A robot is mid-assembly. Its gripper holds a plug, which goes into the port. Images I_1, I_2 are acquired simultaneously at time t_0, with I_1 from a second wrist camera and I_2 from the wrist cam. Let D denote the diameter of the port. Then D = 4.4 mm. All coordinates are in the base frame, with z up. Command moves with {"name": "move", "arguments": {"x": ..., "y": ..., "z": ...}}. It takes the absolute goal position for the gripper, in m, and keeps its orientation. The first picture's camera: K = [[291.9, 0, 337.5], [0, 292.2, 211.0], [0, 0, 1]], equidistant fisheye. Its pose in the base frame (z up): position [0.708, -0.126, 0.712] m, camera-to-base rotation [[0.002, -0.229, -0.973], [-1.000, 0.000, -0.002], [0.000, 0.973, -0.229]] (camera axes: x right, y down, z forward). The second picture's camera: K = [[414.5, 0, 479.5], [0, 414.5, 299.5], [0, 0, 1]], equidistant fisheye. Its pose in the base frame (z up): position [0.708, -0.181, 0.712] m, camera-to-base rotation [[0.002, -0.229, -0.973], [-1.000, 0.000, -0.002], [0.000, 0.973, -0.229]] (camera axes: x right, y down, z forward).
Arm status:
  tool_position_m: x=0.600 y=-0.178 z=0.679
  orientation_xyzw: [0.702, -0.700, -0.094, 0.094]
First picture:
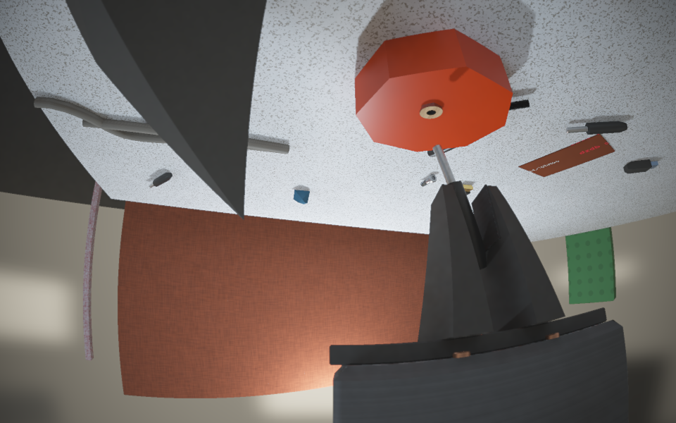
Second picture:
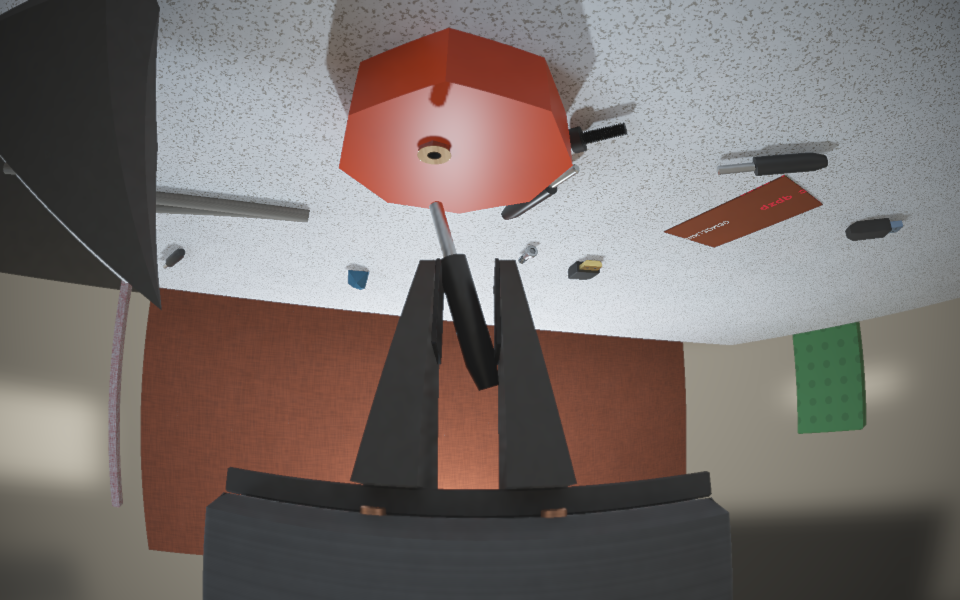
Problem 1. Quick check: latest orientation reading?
[0.702, -0.700, -0.094, 0.094]
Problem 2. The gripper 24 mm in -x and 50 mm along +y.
{"name": "move", "arguments": {"x": 0.576, "y": -0.128, "z": 0.679}}
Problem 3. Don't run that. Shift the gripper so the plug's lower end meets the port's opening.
{"name": "move", "arguments": {"x": 0.602, "y": -0.177, "z": 0.664}}
